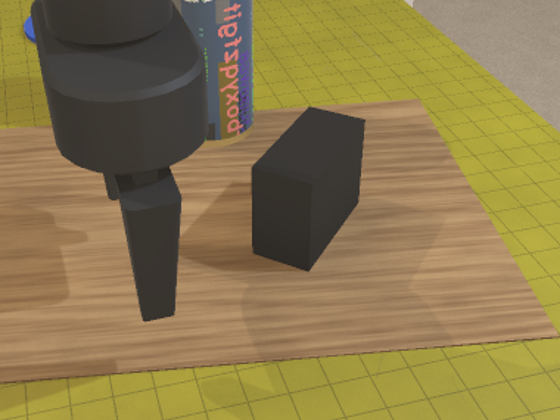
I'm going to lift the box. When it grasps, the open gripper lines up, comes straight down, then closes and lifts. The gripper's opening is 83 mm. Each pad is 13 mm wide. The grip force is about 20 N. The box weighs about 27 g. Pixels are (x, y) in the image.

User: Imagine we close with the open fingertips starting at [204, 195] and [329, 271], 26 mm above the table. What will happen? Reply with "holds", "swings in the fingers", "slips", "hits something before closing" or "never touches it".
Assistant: slips
